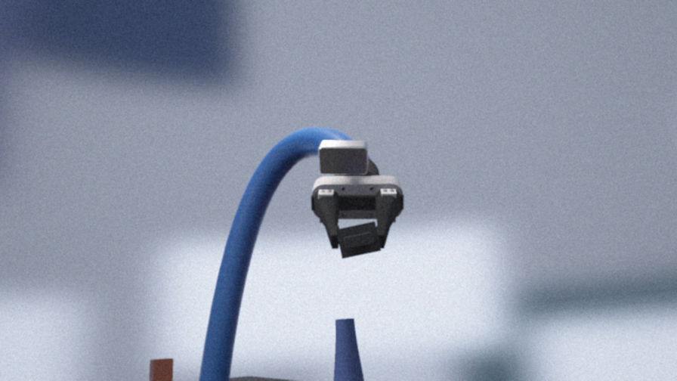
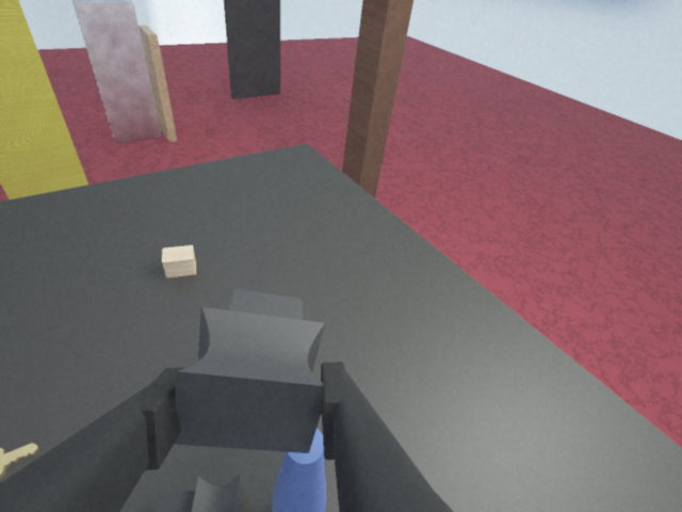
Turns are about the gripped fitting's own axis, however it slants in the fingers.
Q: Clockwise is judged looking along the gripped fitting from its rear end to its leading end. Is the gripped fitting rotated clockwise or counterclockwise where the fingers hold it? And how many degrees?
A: 11° clockwise
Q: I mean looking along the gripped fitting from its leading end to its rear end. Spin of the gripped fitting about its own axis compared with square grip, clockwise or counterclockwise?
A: Counterclockwise
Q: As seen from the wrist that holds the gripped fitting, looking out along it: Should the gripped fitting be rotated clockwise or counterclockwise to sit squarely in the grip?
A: Counterclockwise
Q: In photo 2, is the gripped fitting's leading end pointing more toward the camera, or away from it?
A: Away
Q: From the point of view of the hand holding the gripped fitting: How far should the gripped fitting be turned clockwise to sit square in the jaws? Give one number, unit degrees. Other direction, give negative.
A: -11
